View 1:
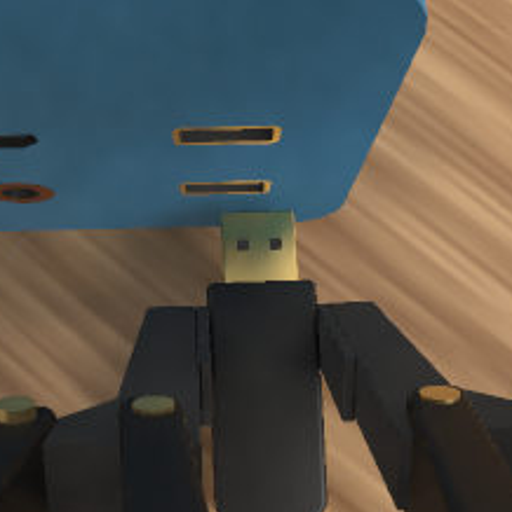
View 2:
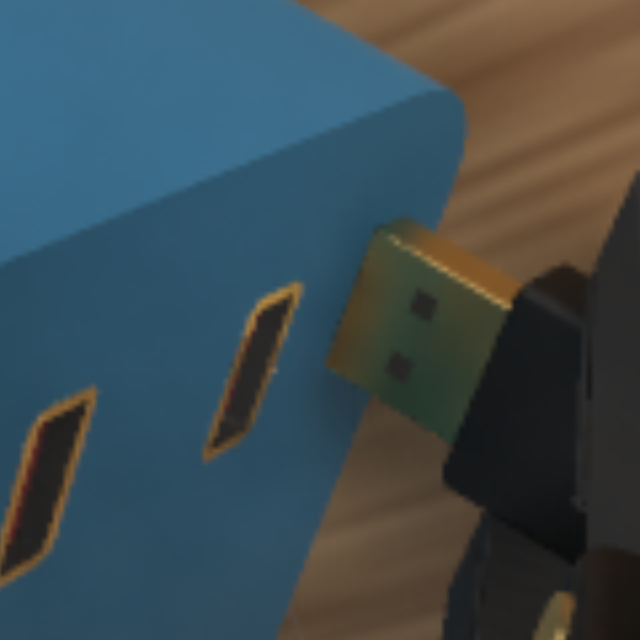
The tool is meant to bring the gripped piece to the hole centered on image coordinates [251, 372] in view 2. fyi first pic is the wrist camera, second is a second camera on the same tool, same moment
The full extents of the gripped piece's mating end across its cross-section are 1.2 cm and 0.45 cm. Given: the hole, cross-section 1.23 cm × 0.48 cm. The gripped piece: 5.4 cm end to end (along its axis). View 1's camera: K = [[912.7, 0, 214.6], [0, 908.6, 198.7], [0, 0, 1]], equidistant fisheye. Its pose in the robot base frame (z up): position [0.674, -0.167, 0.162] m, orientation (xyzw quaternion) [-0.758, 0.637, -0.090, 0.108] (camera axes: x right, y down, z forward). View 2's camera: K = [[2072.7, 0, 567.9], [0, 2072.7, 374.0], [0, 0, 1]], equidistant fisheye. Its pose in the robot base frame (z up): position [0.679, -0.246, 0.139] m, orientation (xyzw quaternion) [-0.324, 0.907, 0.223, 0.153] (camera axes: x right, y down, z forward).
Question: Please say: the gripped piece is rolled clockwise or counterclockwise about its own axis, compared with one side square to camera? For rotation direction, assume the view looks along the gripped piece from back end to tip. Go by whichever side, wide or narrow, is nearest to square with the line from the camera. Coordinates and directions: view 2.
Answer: Counterclockwise
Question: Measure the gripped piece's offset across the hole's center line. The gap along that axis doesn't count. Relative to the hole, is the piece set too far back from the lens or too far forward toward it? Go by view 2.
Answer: Too far back from the lens, 5.0 mm.
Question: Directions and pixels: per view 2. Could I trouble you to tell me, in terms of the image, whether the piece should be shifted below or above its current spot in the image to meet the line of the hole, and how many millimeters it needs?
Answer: Below, 9.3 mm
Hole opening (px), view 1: [225, 187]
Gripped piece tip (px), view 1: [256, 214]
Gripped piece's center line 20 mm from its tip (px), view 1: [262, 333]
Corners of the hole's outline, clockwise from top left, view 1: [185, 184], [265, 182], [263, 191], [186, 193]
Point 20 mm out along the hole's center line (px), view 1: [228, 313]
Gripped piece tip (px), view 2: [362, 289]
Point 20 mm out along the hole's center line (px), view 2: [483, 520]
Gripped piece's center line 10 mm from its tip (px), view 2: [475, 357]
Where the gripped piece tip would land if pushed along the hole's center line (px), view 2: [340, 276]
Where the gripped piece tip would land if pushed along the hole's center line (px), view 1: [256, 202]
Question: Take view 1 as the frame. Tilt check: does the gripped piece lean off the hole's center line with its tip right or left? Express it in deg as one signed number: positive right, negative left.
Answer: -1
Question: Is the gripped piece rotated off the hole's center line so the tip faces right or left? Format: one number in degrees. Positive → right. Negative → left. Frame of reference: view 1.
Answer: -1
